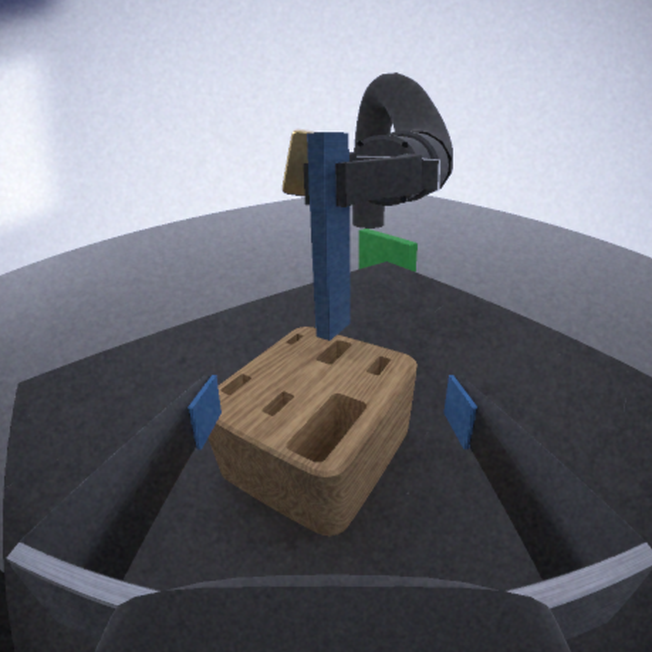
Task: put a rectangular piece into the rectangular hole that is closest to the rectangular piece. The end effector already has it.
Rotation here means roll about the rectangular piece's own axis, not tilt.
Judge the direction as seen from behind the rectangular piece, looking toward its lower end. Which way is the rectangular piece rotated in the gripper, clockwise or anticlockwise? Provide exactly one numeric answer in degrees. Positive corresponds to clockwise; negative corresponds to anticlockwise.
7
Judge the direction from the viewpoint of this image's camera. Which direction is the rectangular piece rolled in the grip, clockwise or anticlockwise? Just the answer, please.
clockwise
